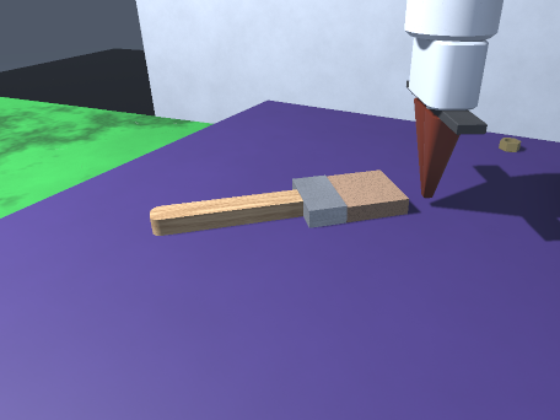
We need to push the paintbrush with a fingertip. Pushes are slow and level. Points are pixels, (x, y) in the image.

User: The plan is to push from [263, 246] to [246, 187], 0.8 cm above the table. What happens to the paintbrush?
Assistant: It slides, and turns clockwise by about 25° (seen from above).

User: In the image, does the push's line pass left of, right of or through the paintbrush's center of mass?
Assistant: Left of it

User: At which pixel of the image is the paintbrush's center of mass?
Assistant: [304, 201]
